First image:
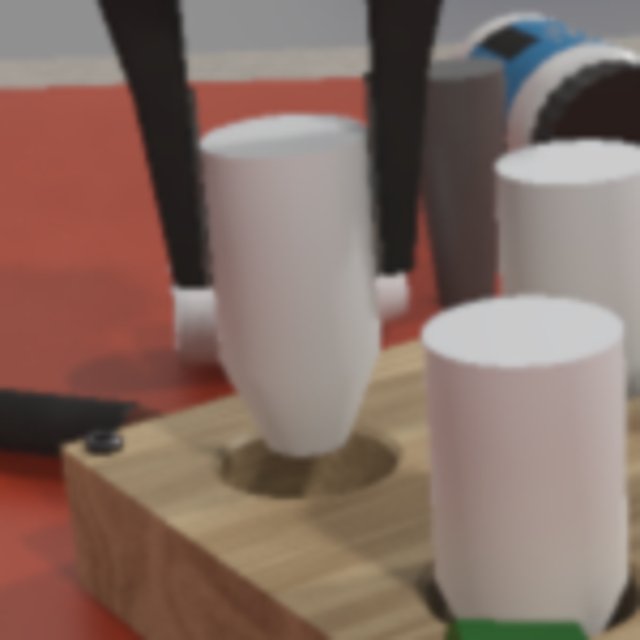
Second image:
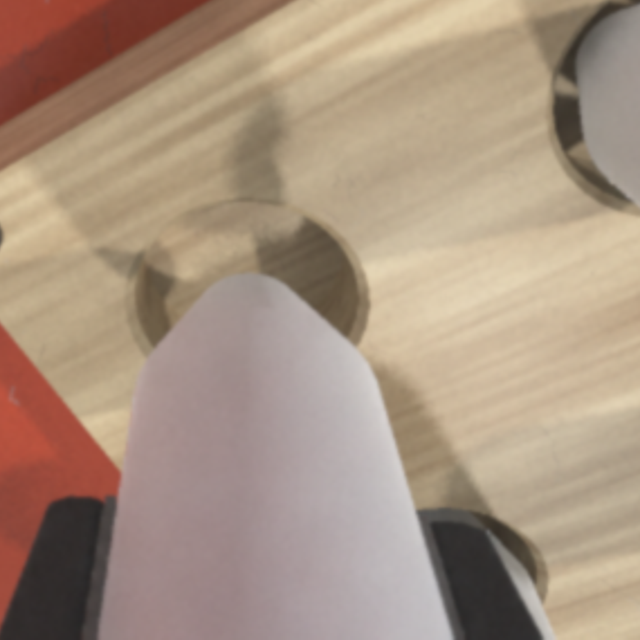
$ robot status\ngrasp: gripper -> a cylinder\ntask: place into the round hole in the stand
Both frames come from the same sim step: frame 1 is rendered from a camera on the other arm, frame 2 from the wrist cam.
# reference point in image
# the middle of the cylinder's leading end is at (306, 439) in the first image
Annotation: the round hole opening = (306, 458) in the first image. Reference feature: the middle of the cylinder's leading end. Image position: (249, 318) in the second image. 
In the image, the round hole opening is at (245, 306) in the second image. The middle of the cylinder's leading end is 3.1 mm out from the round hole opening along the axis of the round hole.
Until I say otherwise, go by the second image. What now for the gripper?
It's lined up and straight, so guide it straight in.
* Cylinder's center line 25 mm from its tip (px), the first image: (295, 293)
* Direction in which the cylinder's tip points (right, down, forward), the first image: [0.12, 0.93, 0.34]
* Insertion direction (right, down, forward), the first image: [0.12, 0.93, 0.34]
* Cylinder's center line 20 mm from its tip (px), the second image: (257, 449)
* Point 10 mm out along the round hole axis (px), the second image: (249, 360)
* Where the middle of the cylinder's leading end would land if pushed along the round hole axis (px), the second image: (247, 303)
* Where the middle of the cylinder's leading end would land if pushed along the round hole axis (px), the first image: (308, 456)
